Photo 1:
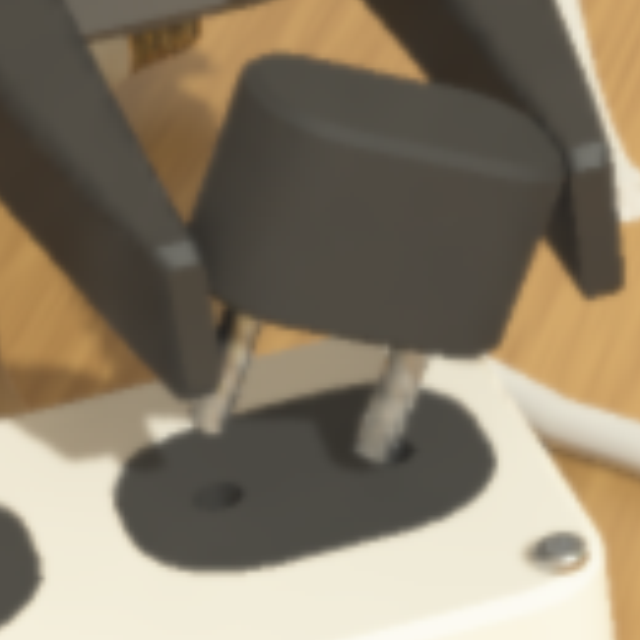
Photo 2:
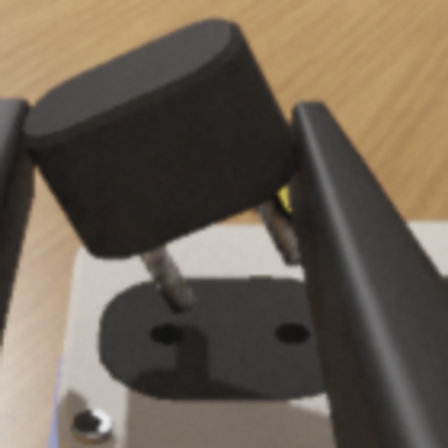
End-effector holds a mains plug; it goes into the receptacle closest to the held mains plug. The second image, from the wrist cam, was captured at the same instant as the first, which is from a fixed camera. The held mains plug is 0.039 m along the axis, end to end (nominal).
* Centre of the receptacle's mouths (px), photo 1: (303, 474)
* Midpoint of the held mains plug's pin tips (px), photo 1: (289, 441)
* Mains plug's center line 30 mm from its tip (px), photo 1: (381, 186)
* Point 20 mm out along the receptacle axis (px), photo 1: (277, 311)
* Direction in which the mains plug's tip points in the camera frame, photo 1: [-0.34, 0.87, 0.37]
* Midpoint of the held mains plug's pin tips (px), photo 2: (241, 283)
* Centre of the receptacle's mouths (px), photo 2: (230, 334)
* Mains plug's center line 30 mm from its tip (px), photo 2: (153, 126)
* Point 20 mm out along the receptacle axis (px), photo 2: (235, 224)
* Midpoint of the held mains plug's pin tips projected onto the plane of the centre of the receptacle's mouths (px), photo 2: (239, 319)
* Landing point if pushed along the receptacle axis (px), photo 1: (298, 496)

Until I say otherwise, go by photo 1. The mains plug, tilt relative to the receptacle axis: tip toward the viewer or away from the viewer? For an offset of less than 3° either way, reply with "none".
Toward

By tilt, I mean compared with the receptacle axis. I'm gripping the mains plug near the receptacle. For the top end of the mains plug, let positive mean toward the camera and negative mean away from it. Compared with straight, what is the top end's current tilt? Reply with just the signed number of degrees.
-4

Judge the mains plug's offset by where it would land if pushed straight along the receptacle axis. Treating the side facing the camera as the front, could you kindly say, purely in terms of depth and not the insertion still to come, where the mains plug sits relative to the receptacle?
In front of it

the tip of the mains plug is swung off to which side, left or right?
left

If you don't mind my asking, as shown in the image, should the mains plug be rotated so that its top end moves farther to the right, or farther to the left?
Its top end should move 26° farther to the left.

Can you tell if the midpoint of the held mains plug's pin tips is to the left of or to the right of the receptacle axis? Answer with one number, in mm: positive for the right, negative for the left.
-1

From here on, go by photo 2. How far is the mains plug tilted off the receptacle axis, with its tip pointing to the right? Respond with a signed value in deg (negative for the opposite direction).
27
